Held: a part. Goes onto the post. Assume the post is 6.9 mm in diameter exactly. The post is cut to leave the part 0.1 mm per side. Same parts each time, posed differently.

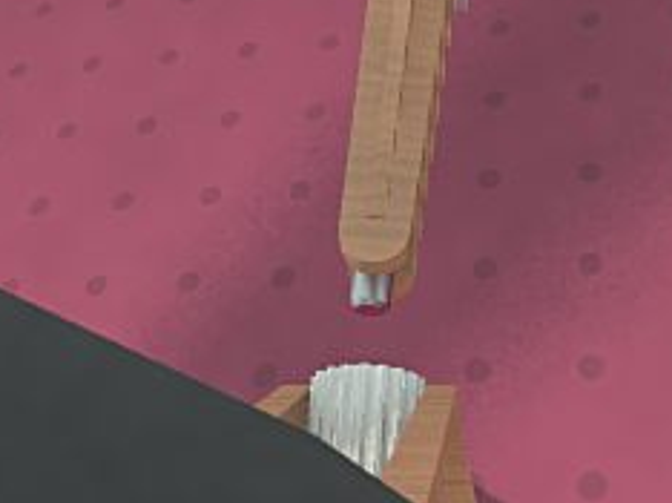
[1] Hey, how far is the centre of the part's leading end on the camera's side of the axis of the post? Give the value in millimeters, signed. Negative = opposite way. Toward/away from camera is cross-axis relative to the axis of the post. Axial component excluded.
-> -0.6

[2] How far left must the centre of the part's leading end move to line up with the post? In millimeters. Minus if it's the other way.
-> +1.7
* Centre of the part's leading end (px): [370, 382]
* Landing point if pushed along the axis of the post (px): [379, 313]

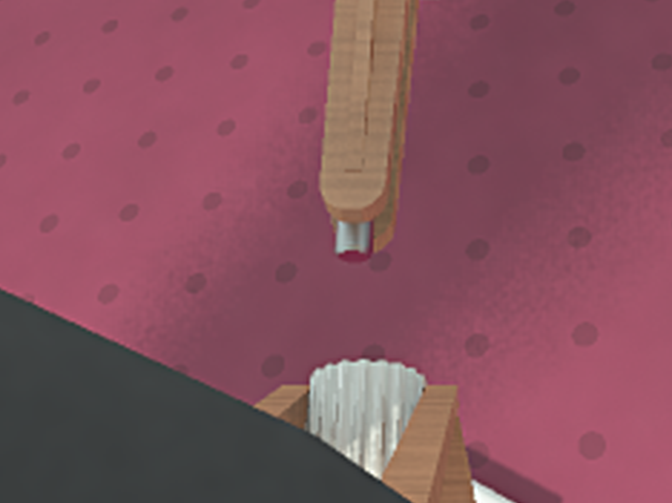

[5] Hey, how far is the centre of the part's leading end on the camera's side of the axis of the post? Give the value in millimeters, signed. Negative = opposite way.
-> +6.6

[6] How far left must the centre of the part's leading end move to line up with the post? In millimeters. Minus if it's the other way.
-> +4.5
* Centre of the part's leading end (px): [369, 381]
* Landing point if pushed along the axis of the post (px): [380, 241]

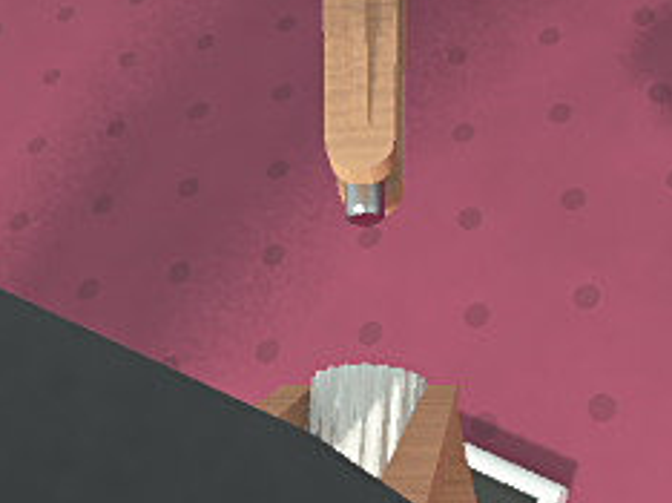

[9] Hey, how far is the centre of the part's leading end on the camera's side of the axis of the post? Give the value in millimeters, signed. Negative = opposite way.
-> -3.8

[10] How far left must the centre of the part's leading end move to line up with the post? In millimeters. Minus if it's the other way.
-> +0.8
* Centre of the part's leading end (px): [370, 382]
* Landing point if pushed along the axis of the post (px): [369, 230]

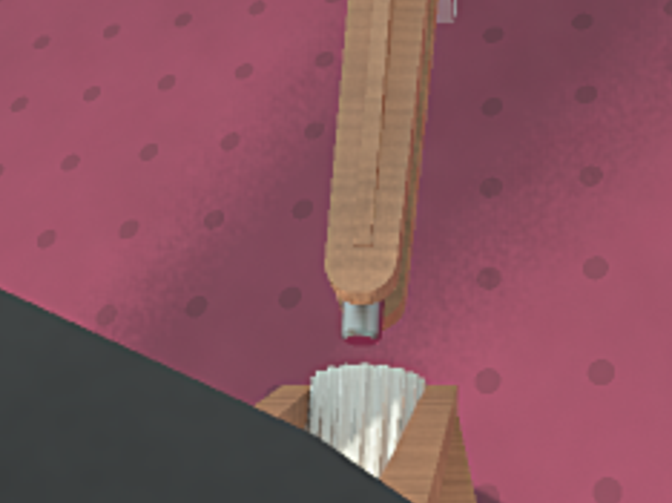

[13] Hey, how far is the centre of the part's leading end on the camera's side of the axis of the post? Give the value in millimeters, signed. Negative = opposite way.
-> +1.4

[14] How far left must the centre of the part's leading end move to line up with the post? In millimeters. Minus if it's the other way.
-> +2.2
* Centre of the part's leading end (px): [370, 382]
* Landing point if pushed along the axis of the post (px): [374, 338]
